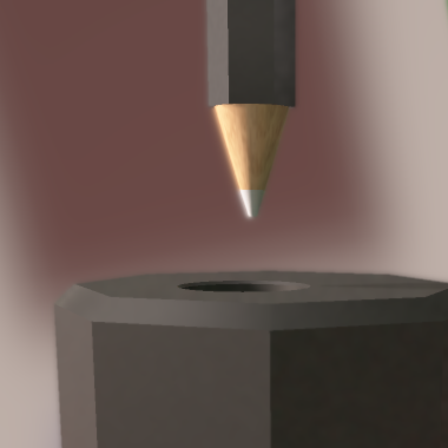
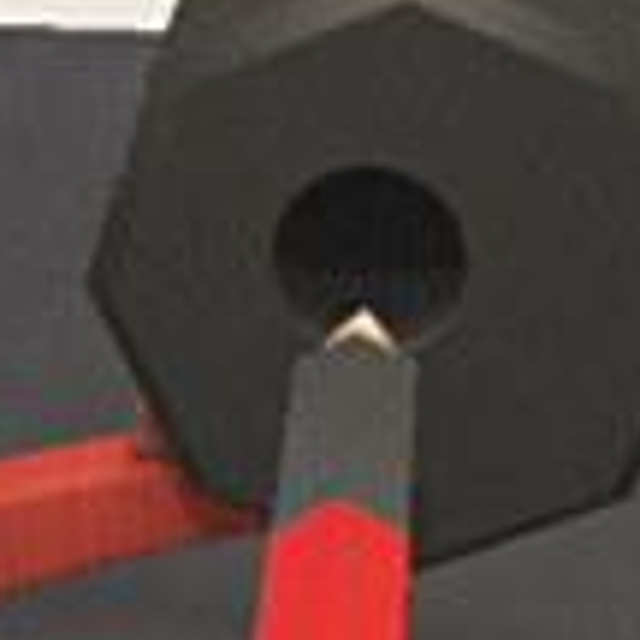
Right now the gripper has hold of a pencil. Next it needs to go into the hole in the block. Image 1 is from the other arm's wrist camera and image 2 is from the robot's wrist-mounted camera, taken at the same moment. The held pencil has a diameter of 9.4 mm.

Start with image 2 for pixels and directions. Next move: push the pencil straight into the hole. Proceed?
Yes. It's lined up and straight, so slide it straight in.
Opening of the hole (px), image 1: [244, 285]
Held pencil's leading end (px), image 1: [253, 217]
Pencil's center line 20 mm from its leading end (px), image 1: [251, 24]
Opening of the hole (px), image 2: [369, 263]
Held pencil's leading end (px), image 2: [364, 320]
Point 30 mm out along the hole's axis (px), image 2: [350, 452]
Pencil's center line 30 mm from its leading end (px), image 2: [344, 525]
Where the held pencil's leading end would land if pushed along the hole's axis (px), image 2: [368, 277]
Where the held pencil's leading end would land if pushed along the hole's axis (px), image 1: [253, 286]
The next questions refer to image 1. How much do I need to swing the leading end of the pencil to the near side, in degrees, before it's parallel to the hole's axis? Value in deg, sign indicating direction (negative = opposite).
-0.1
